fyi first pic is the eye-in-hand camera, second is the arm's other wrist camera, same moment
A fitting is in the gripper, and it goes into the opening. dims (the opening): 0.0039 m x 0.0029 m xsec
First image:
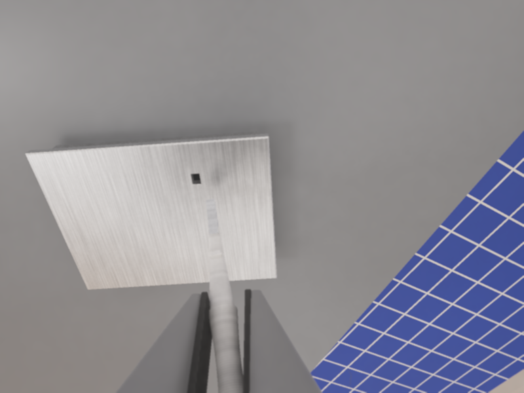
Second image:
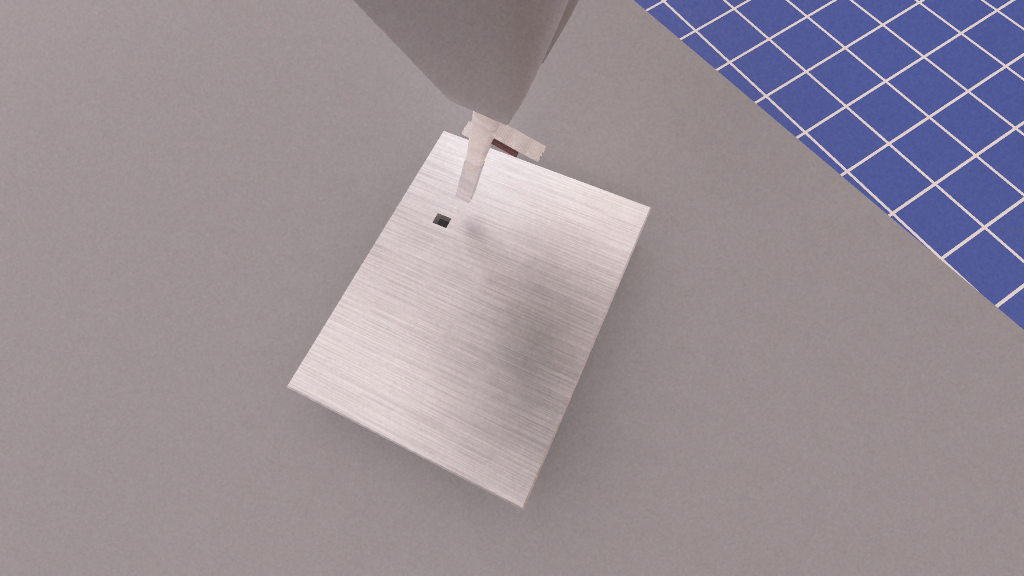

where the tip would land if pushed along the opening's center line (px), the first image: (213, 191)
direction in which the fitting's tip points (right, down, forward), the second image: [-0.24, 0.36, 0.90]
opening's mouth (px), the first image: (195, 179)
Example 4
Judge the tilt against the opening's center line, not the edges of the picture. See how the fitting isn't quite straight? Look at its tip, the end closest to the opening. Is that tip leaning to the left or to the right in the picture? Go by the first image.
Left
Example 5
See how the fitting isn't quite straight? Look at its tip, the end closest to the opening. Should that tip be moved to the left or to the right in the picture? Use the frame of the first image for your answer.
Right
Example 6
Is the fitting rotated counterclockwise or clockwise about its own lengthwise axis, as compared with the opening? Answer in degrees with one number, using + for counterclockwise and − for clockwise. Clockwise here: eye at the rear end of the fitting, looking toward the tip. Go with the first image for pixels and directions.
0
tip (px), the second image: (464, 196)
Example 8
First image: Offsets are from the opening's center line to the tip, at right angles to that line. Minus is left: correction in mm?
-6.5 mm
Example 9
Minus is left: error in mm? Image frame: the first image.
6.5 mm
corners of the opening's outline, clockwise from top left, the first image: (190, 174), (199, 173), (201, 184), (192, 184)
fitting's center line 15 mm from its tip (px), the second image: (475, 158)
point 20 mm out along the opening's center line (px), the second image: (424, 175)
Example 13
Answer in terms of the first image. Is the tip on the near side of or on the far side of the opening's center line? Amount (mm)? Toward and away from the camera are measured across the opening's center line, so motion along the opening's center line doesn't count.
2.8 mm to the far side
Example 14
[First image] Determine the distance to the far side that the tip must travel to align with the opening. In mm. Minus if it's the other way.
-2.8
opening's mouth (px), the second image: (441, 220)
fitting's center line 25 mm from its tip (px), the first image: (218, 270)
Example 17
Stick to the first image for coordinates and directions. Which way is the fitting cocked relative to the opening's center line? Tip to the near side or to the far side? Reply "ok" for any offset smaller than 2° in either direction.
near side
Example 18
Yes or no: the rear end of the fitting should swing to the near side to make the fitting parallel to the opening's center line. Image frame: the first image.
yes
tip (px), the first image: (210, 202)
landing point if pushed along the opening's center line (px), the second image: (468, 211)
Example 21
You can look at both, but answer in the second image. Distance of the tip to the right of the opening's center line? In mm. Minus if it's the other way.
7.1
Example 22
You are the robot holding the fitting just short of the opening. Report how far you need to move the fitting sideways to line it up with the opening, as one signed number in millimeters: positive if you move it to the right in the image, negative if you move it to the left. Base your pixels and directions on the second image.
-7.1 mm
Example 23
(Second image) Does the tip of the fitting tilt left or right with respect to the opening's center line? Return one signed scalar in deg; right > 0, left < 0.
-17
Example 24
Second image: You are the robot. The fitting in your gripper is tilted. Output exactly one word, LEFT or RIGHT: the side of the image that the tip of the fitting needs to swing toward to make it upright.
RIGHT
